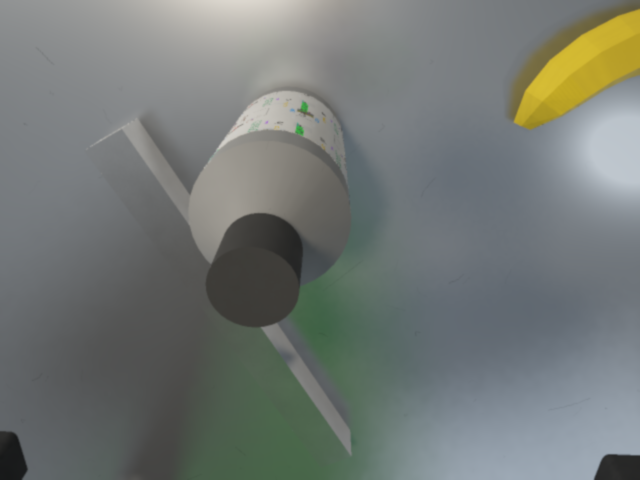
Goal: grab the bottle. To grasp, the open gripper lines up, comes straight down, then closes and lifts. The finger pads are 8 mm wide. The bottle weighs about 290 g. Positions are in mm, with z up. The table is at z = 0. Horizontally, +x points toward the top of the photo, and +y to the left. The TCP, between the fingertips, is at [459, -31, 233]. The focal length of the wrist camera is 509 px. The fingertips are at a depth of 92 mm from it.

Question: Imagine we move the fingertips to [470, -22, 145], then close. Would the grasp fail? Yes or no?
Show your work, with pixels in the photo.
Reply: Open fingertips: [132, 207] and [448, 219]
Their height above the table: 145 mm
Way in: clear.
The fingers overlap it by 23 mm from their tips.
They only catch its edge, so the first finger pushes it aside.
Answer: Yes

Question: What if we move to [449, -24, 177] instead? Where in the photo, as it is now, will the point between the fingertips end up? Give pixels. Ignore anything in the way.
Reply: [289, 326]

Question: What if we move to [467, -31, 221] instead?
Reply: [311, 381]

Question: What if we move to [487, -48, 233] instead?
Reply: [415, 334]

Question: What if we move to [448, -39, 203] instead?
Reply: [345, 390]
